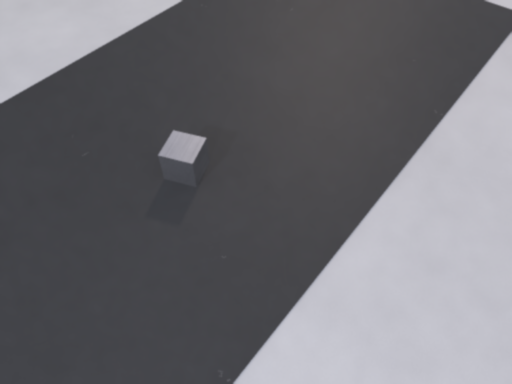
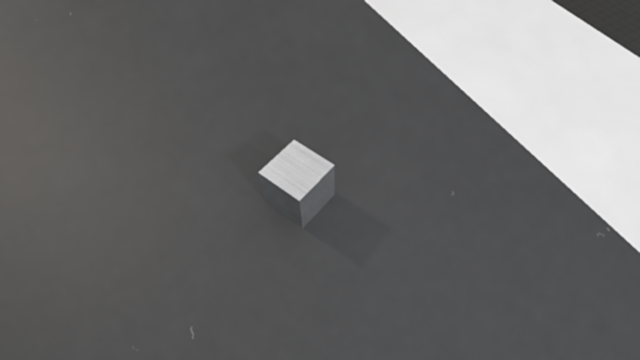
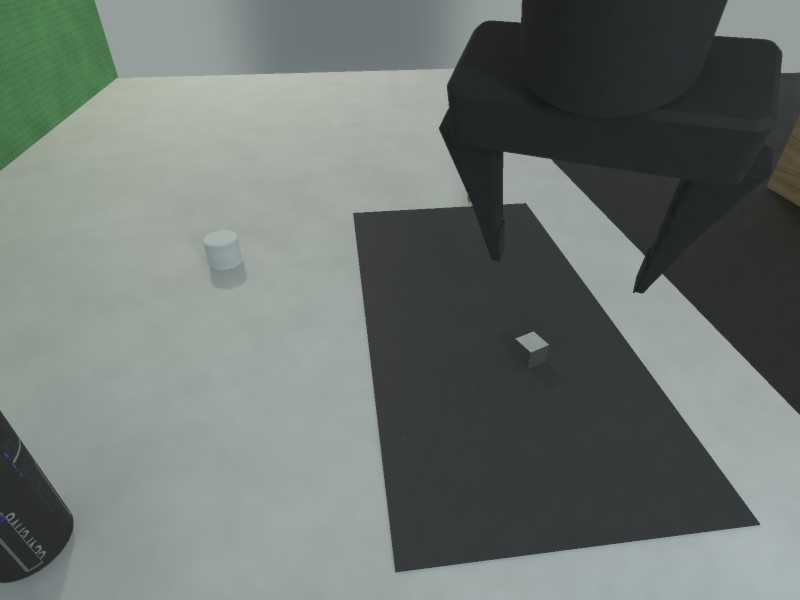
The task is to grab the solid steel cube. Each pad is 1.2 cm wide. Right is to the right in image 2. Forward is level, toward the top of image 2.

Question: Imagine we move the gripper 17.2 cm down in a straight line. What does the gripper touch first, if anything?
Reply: The table
